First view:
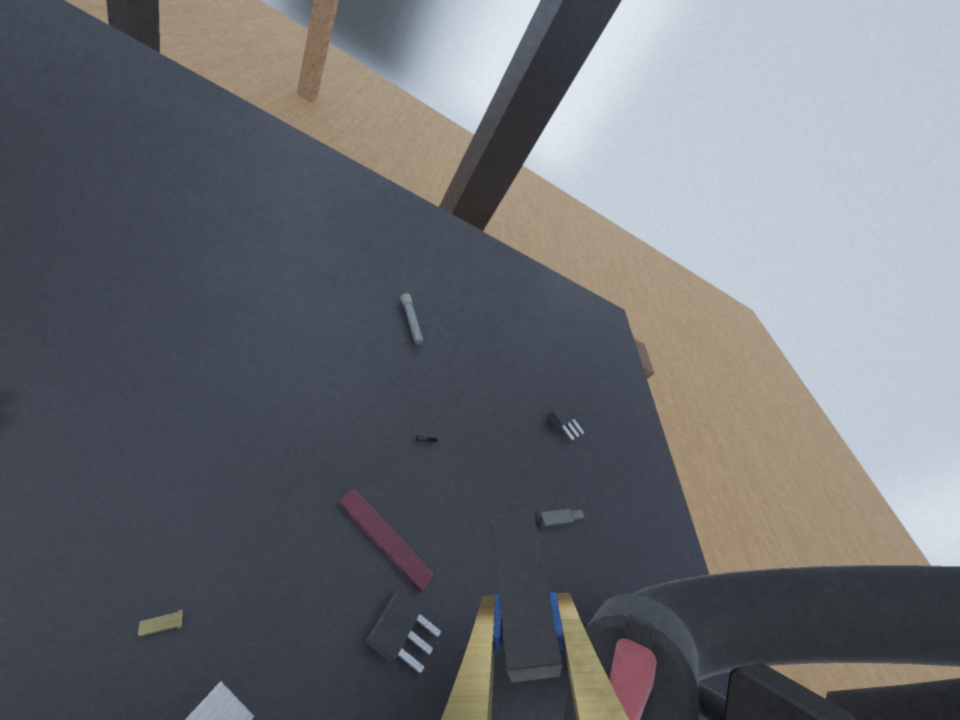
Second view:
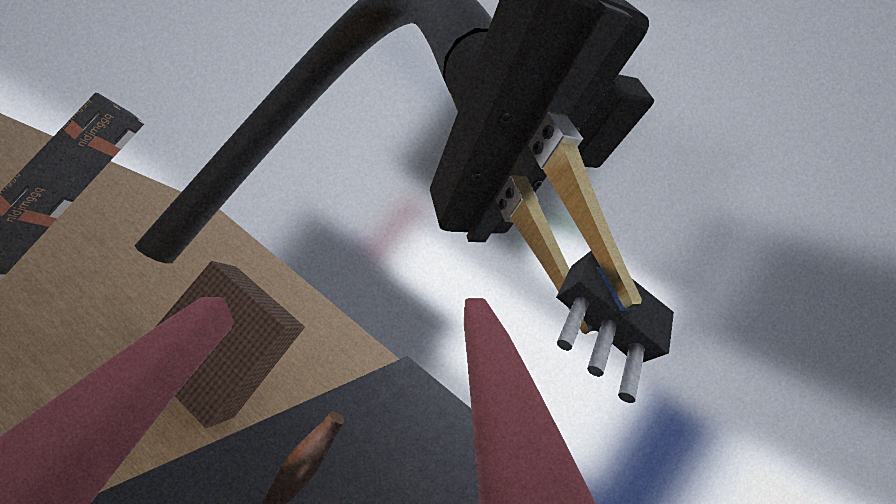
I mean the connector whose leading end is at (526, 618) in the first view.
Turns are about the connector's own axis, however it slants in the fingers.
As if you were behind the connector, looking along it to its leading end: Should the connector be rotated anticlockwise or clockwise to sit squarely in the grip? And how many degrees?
clockwise, 5°

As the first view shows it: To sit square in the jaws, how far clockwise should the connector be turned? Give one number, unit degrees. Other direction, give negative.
5

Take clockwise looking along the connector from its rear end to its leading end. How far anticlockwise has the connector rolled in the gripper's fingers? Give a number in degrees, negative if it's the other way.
5

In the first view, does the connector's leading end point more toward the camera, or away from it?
away

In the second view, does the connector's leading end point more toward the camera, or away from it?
toward

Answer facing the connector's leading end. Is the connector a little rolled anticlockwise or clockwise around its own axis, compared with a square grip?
clockwise
